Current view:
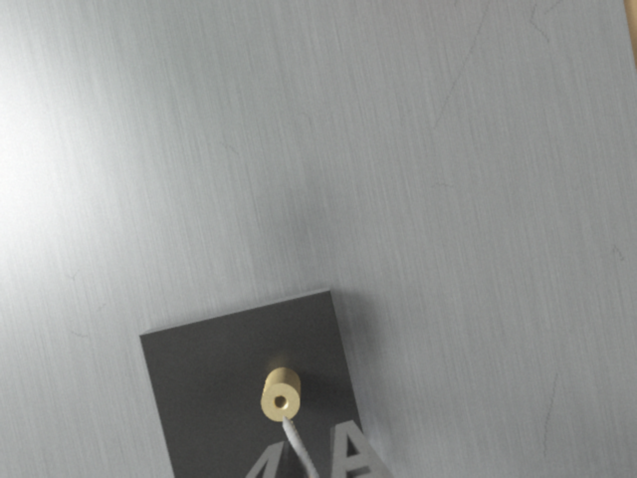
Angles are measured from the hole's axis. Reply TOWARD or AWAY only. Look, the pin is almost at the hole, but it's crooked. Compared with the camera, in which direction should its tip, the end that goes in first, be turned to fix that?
AWAY
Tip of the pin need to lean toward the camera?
No
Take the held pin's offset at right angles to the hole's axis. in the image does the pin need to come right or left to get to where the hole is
left
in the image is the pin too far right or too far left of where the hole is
too far right
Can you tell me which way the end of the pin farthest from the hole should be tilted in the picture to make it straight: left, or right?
Left
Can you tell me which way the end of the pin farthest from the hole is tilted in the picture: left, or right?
Right
